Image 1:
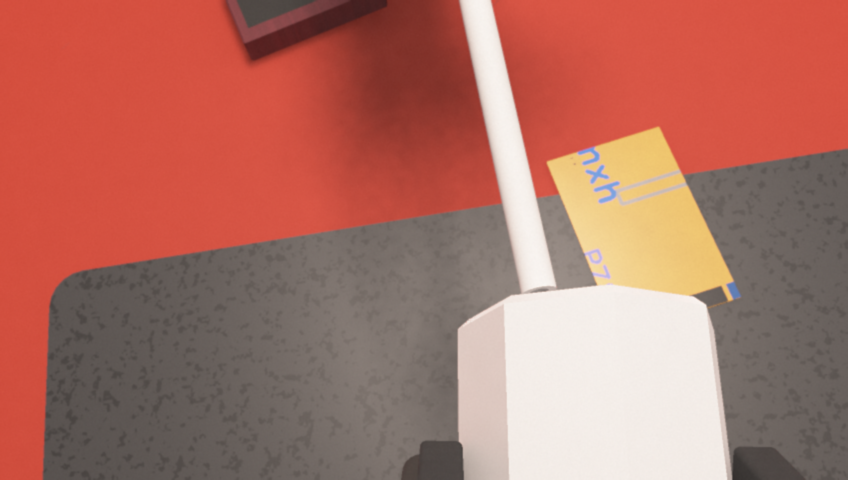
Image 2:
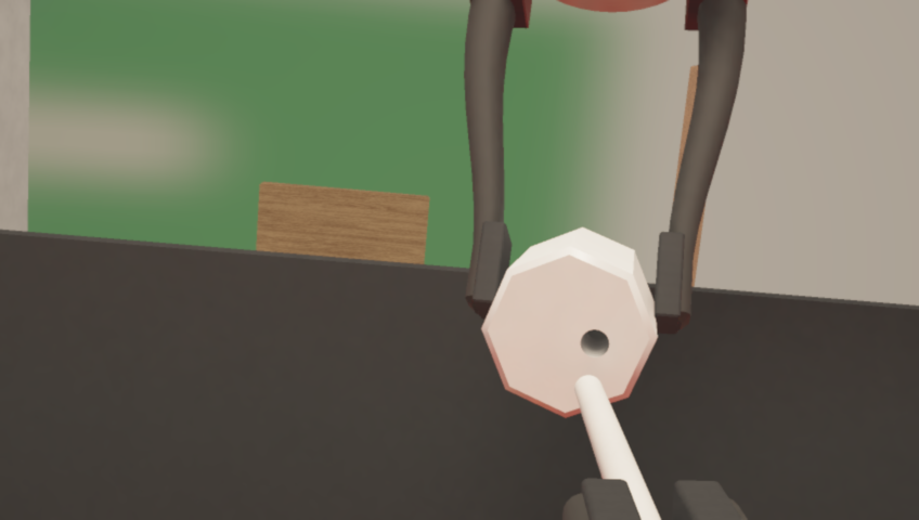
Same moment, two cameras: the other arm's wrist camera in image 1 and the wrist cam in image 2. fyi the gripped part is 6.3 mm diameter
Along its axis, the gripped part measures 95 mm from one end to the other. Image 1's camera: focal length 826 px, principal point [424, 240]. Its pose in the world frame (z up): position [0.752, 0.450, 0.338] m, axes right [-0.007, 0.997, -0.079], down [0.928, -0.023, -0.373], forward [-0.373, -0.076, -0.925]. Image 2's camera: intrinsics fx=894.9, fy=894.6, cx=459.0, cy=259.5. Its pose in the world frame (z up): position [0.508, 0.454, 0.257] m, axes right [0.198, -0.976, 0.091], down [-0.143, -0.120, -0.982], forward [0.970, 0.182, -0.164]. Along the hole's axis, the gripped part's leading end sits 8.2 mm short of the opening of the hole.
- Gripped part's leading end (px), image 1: [539, 291]
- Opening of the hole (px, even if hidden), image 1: [543, 323]
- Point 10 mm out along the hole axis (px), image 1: [540, 265]
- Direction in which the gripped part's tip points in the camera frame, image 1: [0.16, 0.92, -0.36]
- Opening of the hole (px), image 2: [594, 343]
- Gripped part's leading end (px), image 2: [588, 388]
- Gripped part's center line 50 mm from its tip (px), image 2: [619, 472]
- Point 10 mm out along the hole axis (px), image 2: [592, 353]
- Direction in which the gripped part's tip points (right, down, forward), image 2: [0.03, -0.14, 0.99]
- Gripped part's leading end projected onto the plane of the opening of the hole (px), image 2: [590, 379]
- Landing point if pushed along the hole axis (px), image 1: [541, 336]

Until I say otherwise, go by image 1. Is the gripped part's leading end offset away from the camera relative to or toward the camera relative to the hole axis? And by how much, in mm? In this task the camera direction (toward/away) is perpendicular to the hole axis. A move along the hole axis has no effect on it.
Away, 8.7 mm

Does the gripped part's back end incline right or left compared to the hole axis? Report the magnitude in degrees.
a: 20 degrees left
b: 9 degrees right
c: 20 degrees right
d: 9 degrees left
d

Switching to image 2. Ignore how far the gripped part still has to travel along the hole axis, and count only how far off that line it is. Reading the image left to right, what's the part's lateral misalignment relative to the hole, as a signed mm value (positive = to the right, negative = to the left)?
-0.9 mm

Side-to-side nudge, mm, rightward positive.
0.9 mm

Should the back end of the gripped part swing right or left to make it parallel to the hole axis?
Left
